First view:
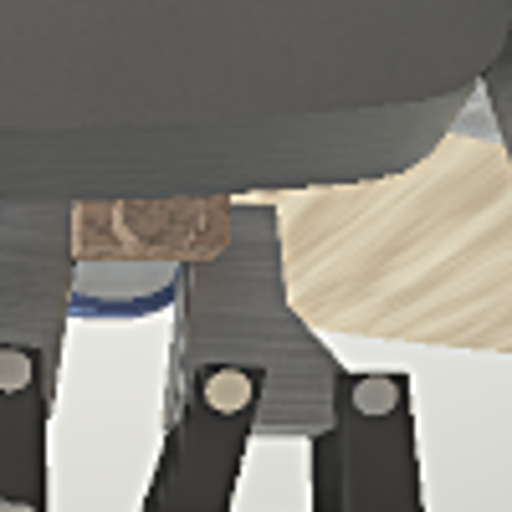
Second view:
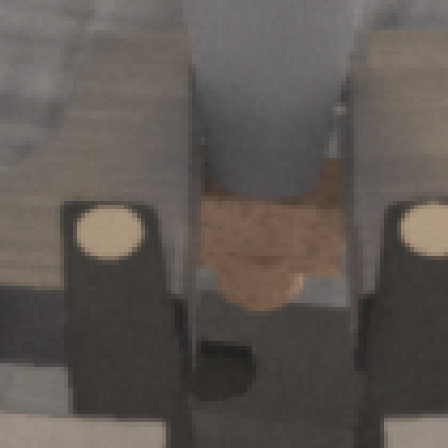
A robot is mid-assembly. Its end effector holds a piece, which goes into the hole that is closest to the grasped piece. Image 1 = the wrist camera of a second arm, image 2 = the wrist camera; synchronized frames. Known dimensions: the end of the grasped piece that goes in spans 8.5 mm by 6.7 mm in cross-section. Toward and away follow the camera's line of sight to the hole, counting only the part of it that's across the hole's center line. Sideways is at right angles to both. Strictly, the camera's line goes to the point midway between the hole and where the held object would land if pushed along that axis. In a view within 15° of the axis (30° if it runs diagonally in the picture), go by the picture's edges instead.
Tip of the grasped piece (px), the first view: [162, 207]
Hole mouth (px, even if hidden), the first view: [263, 100]
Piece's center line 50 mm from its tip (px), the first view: [112, 274]
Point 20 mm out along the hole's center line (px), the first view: [229, 185]
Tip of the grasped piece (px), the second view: [259, 278]
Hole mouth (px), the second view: [214, 362]
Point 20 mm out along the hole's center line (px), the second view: [205, 297]
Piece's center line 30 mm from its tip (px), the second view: [268, 79]
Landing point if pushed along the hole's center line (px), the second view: [262, 366]
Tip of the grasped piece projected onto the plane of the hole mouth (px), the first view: [195, 101]

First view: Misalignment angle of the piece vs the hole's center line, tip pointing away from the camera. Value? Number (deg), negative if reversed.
-8

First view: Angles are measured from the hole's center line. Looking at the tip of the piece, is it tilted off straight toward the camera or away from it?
Toward

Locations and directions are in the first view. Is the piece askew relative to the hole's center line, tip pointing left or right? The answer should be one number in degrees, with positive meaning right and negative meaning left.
4

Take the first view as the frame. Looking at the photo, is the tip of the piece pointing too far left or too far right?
It's pointing too far right.

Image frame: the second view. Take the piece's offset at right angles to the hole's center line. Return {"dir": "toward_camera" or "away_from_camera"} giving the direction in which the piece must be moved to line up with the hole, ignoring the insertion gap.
{"dir": "away_from_camera"}

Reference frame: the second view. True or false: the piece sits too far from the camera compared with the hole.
False
